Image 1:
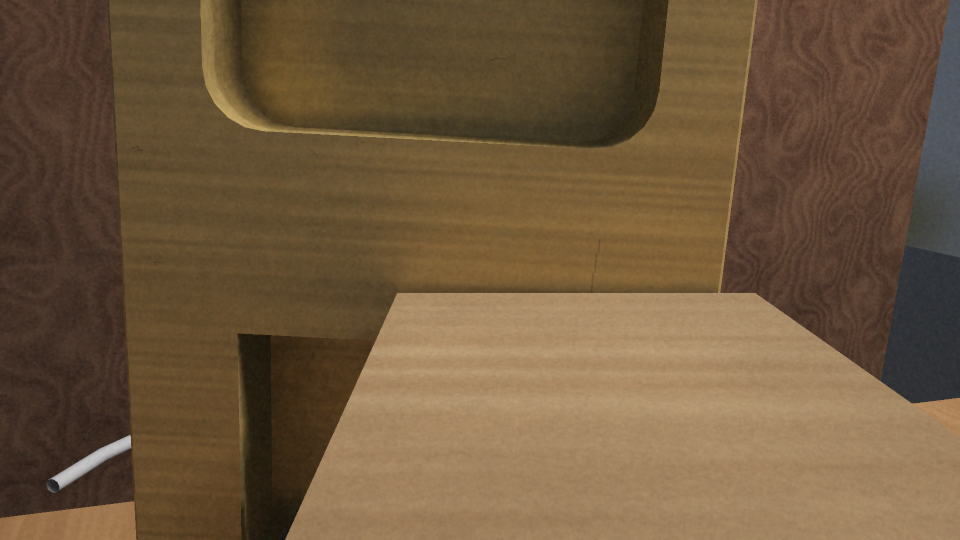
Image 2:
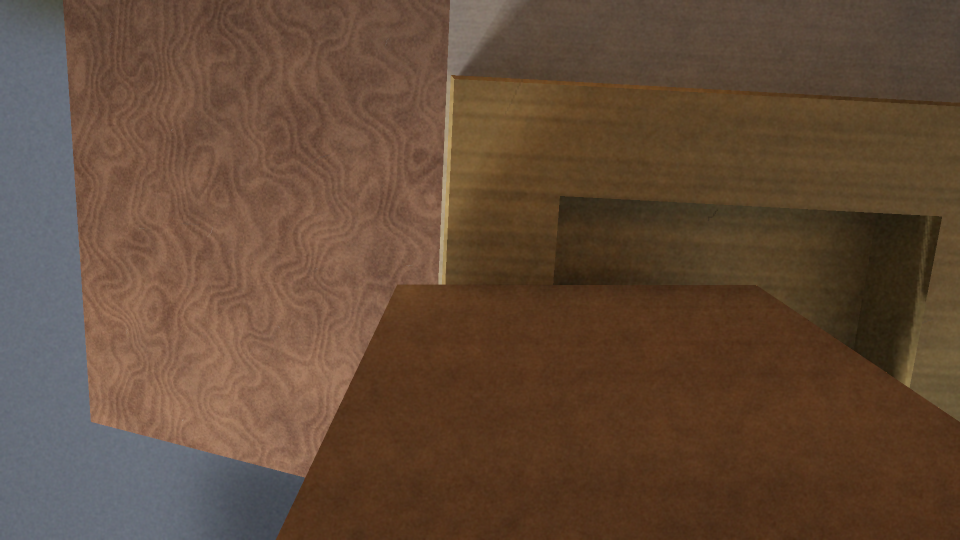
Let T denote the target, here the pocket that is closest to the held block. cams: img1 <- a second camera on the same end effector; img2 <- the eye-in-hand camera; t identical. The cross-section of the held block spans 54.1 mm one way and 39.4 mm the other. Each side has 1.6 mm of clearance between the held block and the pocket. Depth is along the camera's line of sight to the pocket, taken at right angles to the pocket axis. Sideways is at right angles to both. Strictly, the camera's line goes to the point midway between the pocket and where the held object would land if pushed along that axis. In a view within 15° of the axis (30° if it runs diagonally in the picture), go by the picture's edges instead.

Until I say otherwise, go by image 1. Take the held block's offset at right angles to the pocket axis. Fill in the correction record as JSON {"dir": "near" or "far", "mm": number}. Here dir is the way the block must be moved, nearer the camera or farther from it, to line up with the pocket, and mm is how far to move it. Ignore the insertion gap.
{"dir": "far", "mm": 9}

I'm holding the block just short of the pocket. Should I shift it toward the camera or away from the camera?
I should shift it away from the camera.

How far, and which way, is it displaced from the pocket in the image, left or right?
25 mm right

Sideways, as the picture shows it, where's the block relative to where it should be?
Too far right

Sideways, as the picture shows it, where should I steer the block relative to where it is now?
Further left

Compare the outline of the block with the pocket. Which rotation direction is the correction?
Clockwise

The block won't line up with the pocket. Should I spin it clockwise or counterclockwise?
Spin it 3.1° clockwise.

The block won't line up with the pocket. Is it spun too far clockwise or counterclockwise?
It's spun 3.1° too far counterclockwise.
